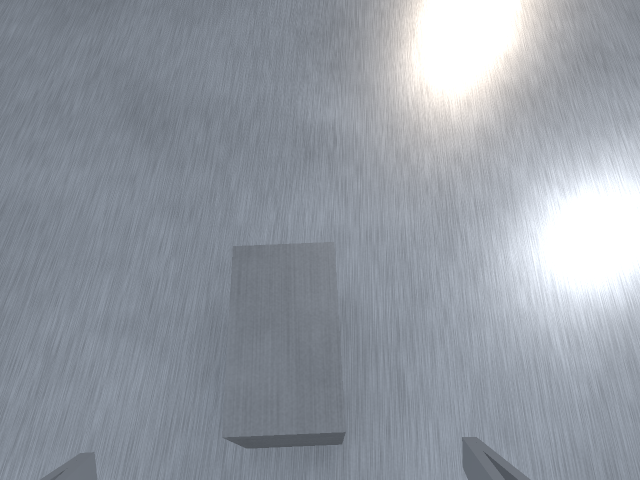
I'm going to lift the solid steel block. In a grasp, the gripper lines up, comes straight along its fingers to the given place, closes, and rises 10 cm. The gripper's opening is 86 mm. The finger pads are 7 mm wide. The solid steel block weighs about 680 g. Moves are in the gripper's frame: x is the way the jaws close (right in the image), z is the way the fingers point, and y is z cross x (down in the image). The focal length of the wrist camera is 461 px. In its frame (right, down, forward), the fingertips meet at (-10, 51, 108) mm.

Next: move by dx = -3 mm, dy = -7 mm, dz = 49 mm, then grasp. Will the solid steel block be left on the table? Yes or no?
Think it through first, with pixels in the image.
Open fingertips: (154, 359) and (409, 349)
Their height above the table: 25 mm
Way in: clear.
The fingers overlap it by 24 mm from their tips.
Width at the pads: 34 mm
Once gripped, the pads press on it head-on.
Weight: about 680 g
Center of mass: (289, 348)
The pads can hold that.
Answer: No

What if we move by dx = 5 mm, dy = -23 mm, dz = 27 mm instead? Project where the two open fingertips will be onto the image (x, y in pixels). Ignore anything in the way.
(151, 336) and (451, 323)
